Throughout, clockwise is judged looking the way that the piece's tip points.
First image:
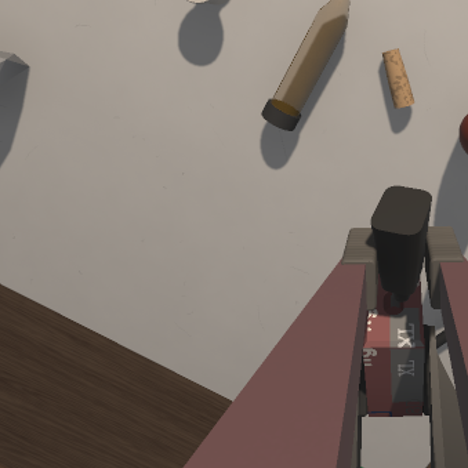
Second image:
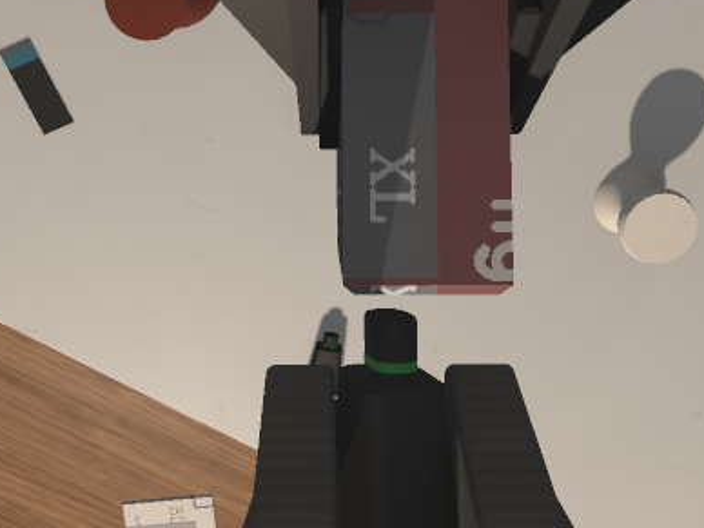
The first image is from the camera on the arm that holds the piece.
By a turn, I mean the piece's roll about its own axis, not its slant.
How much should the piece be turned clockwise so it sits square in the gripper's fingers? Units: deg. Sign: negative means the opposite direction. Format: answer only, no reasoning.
-17.0
